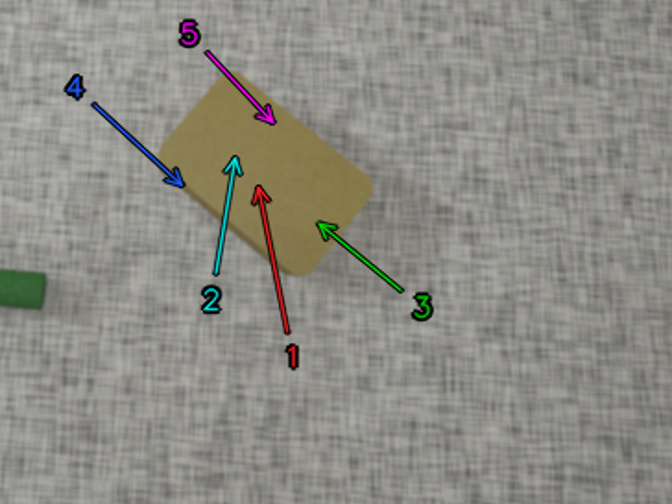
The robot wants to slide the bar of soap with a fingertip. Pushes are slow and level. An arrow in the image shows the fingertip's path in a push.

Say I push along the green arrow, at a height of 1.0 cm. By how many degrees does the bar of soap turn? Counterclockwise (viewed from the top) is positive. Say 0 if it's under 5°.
0
